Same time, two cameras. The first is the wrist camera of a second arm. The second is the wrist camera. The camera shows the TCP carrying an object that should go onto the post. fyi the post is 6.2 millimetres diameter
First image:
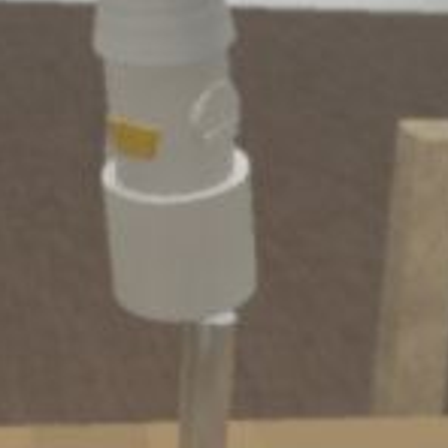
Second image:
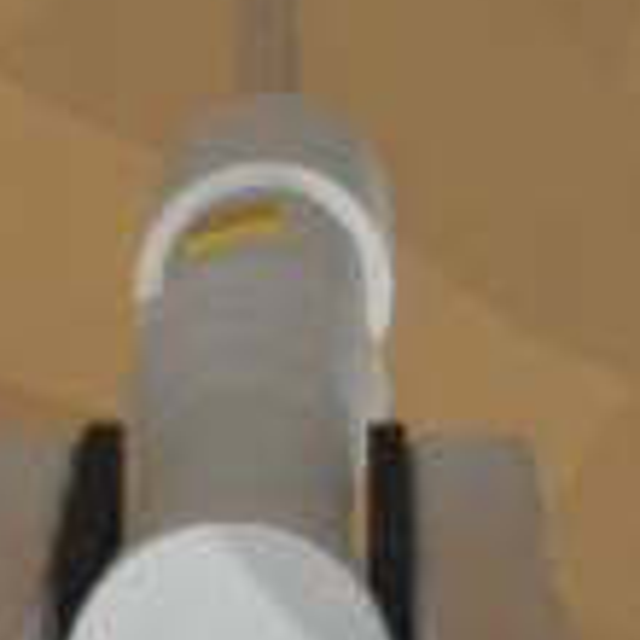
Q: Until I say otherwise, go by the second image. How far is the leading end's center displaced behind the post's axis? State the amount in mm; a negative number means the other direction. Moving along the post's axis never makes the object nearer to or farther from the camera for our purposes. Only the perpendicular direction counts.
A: -4.3
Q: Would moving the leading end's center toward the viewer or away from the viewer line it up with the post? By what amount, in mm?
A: 4.3 mm away
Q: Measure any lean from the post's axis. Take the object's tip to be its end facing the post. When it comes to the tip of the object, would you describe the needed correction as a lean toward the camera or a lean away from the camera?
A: Toward
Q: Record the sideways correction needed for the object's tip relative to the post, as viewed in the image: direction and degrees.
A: Left, 2°
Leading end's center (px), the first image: [185, 286]
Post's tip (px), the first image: [211, 315]
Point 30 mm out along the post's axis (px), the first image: [227, 79]
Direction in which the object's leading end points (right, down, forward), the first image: [0.07, 0.90, 0.43]
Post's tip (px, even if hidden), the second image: [270, 227]
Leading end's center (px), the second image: [271, 208]
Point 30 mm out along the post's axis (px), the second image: [275, 484]
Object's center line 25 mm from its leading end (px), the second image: [259, 344]
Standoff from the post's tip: 4.6 mm
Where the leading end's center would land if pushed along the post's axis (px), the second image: [270, 175]
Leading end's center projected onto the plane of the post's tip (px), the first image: [183, 322]
